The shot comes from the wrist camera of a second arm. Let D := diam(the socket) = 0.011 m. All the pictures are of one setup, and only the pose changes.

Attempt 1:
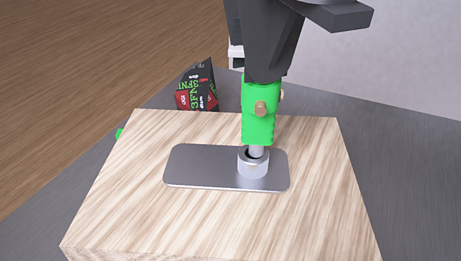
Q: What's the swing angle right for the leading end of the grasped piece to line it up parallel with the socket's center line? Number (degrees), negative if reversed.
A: 0.0
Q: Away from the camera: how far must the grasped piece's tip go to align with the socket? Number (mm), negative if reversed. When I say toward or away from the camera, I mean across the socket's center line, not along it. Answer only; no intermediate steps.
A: 0.7
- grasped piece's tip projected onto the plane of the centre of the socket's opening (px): (255, 153)

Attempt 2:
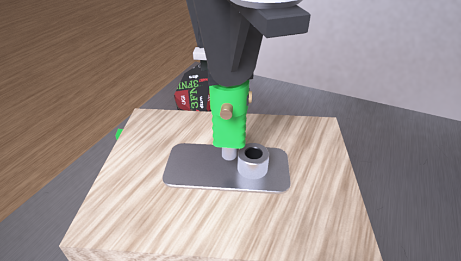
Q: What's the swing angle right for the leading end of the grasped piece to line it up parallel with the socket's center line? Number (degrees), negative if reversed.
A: 0.0
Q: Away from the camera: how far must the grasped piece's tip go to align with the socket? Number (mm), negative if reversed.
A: 3.7
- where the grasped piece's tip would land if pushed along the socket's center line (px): (229, 155)

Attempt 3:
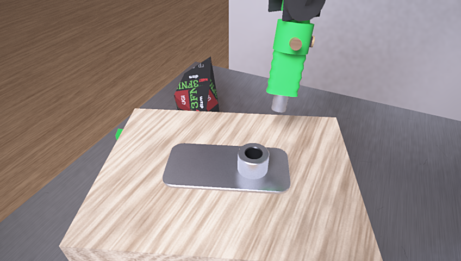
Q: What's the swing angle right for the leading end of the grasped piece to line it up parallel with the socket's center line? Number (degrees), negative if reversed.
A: 4.3
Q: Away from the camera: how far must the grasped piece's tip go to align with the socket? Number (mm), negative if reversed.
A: -21.6
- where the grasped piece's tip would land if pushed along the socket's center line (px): (275, 134)

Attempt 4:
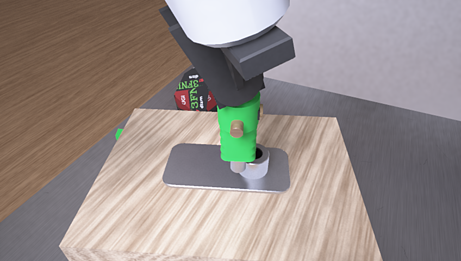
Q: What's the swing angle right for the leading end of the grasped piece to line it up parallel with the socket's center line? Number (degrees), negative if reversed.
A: -0.7
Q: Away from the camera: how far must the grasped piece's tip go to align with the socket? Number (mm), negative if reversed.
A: 15.3
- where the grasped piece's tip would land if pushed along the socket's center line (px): (238, 169)

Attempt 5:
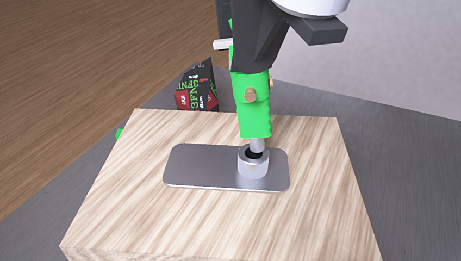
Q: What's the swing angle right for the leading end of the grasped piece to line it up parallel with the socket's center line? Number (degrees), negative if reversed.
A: -8.5
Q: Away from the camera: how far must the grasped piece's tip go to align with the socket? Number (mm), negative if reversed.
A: -1.1
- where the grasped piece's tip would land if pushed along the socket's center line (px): (257, 152)

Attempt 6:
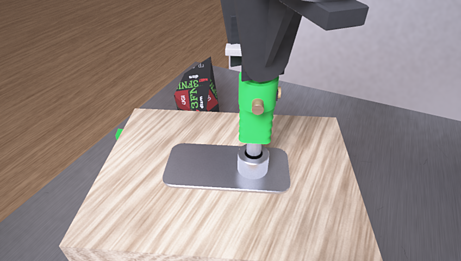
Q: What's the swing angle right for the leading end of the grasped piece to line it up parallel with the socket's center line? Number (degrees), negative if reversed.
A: 0.0
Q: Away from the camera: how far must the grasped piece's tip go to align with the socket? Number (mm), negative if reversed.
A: 0.0
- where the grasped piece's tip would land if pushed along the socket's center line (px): (253, 152)

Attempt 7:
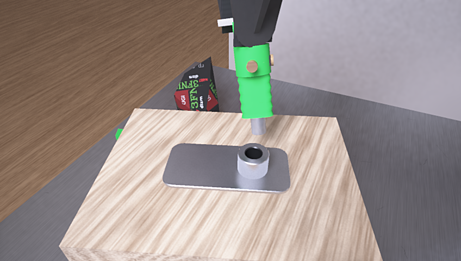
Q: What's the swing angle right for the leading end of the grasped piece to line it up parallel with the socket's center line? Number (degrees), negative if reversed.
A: -9.1
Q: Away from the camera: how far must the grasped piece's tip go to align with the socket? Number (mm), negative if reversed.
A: -8.1
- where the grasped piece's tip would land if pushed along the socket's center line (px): (258, 144)
